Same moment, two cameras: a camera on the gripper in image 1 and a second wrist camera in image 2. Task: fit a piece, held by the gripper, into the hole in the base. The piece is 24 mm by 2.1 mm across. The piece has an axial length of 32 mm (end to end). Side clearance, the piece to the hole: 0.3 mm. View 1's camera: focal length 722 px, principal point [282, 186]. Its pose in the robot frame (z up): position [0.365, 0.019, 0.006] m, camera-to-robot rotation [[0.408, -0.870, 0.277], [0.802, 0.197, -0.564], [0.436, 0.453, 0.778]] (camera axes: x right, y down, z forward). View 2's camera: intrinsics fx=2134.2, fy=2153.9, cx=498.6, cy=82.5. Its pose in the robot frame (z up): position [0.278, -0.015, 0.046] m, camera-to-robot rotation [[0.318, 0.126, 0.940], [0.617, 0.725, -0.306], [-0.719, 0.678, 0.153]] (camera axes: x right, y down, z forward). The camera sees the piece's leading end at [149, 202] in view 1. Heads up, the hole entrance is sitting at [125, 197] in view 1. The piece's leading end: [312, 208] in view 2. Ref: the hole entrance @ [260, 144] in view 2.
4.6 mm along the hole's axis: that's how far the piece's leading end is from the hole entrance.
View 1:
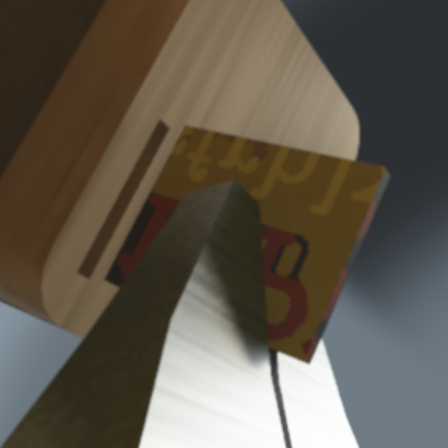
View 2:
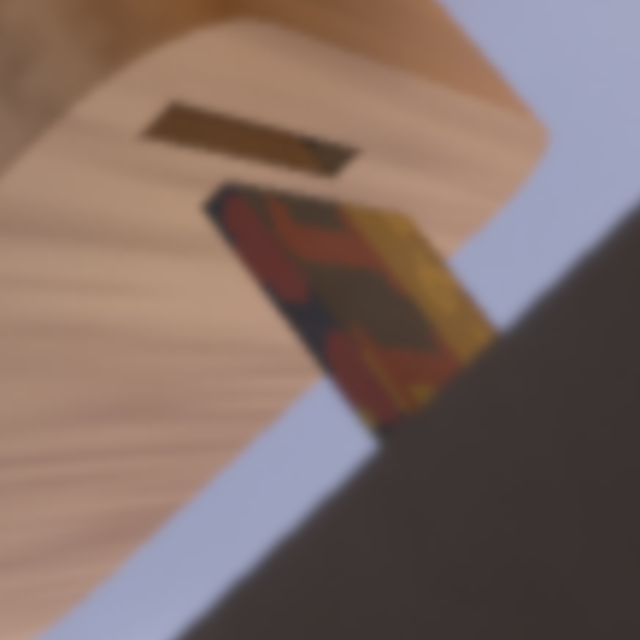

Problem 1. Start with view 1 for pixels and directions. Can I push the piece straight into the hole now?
Yes. It's lined up and straight, so push it straight in.
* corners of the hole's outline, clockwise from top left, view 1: [159, 118], [170, 128], [89, 279], [76, 272]
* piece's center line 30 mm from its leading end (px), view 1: [334, 258]
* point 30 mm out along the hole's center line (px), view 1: [299, 249]
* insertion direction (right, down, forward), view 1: [-0.80, -0.20, 0.56]
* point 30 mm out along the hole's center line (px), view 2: [612, 589]
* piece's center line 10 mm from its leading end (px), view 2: [423, 353]
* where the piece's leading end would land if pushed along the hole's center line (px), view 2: [262, 145]
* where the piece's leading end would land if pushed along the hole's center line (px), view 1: [126, 195]
